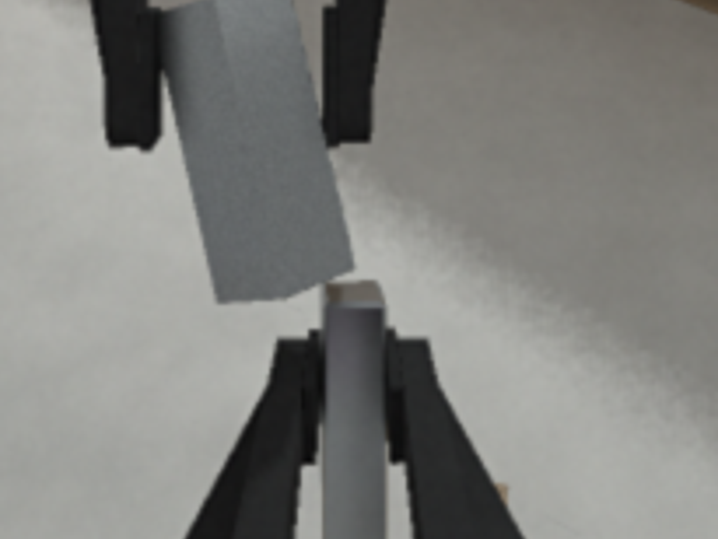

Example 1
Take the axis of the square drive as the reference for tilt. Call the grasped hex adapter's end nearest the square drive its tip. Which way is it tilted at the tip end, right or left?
right
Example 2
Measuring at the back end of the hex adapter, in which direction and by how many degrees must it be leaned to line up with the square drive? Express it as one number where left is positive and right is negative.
-13°
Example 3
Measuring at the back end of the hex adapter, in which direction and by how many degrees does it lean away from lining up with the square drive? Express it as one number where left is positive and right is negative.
+13°
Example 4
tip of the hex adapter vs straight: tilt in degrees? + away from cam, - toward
-5°
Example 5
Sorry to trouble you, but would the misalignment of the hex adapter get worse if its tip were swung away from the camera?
No
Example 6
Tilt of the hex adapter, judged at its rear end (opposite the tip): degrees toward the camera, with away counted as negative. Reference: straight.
-5°
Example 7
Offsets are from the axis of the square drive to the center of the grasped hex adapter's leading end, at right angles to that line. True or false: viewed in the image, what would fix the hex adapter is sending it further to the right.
True
